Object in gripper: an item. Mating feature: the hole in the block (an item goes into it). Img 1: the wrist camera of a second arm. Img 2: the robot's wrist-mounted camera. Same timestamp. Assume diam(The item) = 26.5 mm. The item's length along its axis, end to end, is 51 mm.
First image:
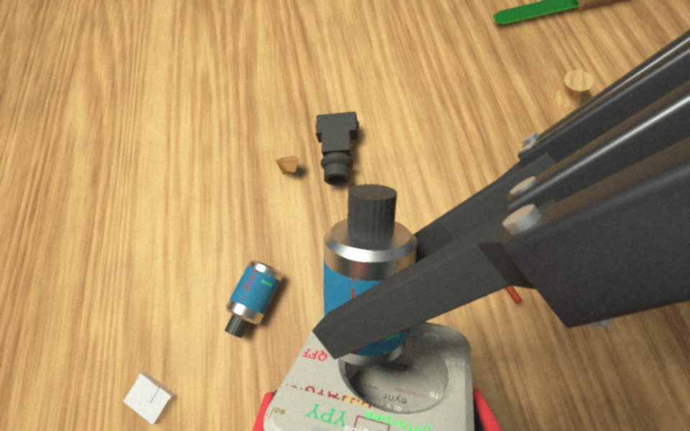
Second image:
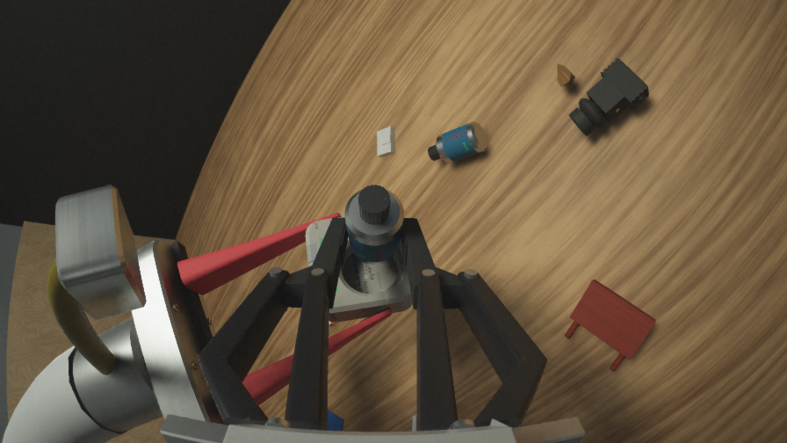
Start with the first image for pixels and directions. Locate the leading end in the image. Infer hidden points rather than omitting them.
(364, 338)

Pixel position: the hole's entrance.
(396, 361)

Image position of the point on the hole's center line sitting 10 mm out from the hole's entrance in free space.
(398, 335)

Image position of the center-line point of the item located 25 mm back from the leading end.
(368, 272)

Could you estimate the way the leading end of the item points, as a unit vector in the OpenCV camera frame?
[-0.02, 0.92, 0.39]

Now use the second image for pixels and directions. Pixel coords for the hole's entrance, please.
(370, 263)

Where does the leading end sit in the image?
(374, 241)

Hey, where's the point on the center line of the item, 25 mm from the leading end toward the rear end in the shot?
(374, 223)

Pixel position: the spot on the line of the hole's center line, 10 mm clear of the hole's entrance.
(369, 257)

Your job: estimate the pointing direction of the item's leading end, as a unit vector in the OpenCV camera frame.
[-0.04, 0.40, 0.92]

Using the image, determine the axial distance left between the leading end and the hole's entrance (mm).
2.1 mm

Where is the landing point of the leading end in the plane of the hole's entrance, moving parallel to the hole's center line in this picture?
(374, 243)

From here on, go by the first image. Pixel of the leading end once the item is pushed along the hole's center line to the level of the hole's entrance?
(364, 343)

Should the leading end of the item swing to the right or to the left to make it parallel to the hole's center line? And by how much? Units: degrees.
Right, 1°

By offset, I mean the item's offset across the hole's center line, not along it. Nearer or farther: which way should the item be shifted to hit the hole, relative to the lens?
Nearer

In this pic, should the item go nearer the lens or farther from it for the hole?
Nearer

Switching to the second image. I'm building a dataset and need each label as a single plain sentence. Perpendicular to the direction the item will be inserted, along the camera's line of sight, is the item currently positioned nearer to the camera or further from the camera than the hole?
It is positioned further from the camera.
